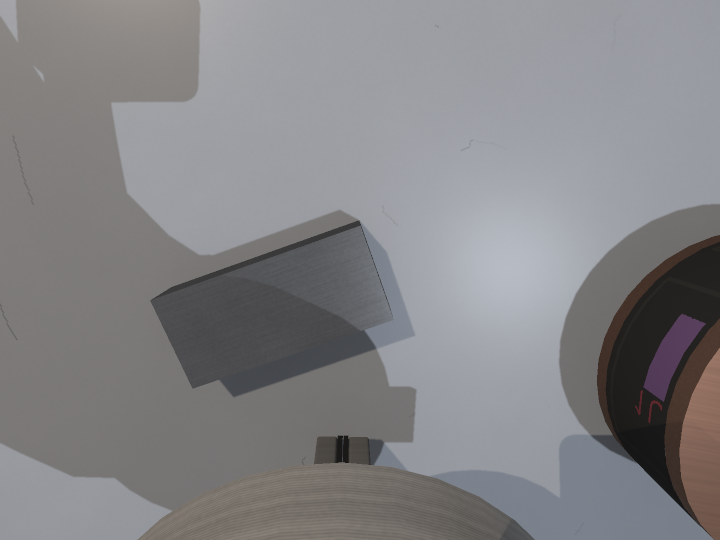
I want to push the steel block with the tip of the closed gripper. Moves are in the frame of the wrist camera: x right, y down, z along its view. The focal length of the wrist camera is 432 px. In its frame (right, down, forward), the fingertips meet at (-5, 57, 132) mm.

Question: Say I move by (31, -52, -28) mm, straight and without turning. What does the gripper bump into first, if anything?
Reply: Nothing

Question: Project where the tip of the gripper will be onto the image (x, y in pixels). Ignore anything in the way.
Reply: (465, 287)
